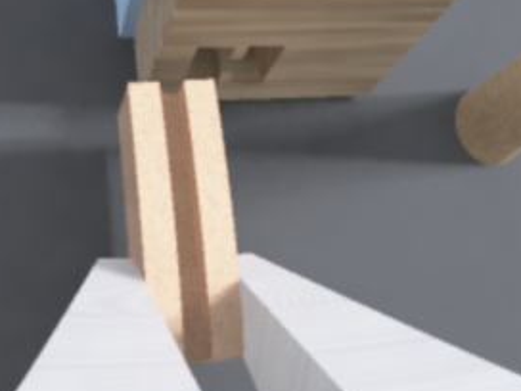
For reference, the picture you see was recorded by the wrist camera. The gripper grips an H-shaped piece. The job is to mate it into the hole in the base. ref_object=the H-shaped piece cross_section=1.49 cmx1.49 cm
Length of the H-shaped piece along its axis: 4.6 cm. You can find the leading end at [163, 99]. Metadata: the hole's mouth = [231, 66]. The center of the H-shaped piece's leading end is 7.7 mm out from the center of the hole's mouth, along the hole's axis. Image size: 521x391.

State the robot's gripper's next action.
Shift the H-shaped piece 13.1 mm to the right and 7.3 mm away from the viewer. Then push it straight in.
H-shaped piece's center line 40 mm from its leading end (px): [185, 325]
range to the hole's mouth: 14.5 cm
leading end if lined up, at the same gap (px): [236, 104]
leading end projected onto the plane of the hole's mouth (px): [159, 59]
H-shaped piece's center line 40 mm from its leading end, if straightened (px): [179, 326]
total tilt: 1°
